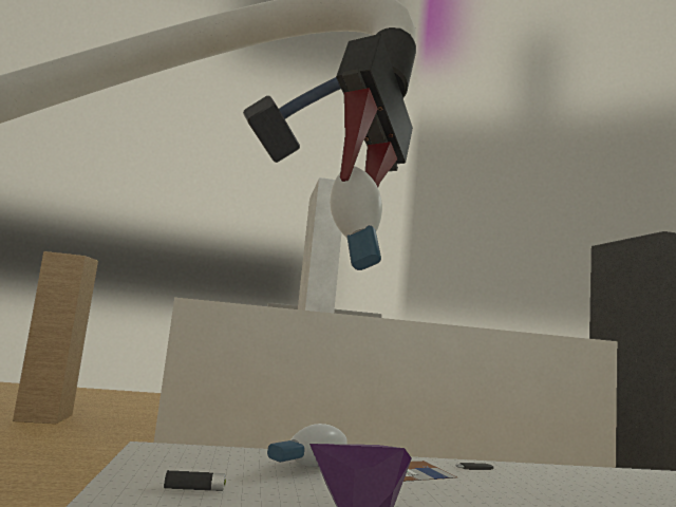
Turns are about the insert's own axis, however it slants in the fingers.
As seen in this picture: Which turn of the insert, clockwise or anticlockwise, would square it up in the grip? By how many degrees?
Clockwise, 8 degrees
